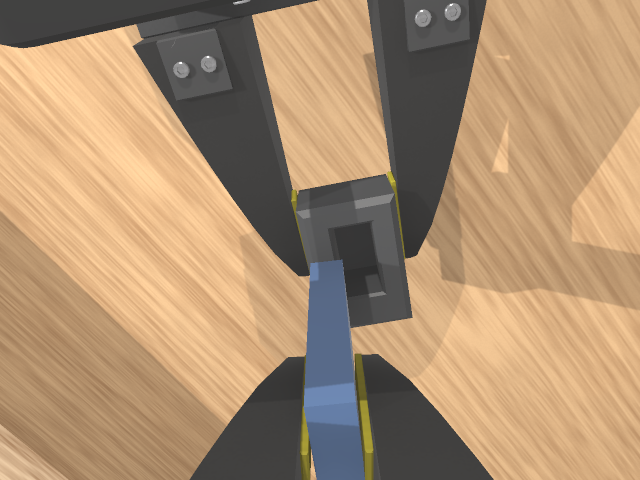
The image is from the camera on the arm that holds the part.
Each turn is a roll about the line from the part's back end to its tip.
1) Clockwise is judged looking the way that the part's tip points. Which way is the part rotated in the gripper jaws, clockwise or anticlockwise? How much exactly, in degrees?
Anticlockwise, 5 deg
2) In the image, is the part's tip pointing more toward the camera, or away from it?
Away
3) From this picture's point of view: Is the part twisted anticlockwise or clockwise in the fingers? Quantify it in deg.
Anticlockwise, 5 deg
